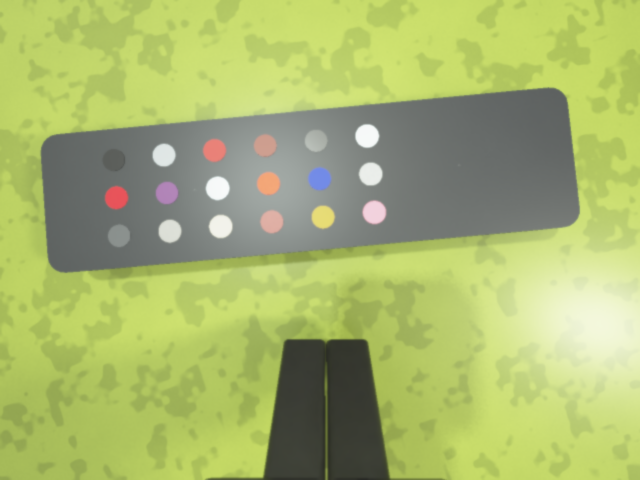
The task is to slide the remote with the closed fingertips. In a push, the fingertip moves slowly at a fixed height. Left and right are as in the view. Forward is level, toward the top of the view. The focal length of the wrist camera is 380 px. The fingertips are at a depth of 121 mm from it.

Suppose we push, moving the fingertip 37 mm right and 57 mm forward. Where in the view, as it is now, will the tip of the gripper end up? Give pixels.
(439, 185)

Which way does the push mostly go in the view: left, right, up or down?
up

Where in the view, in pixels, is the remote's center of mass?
(308, 185)

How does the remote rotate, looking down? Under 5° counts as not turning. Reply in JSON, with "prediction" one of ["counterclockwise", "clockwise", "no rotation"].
{"prediction": "counterclockwise"}
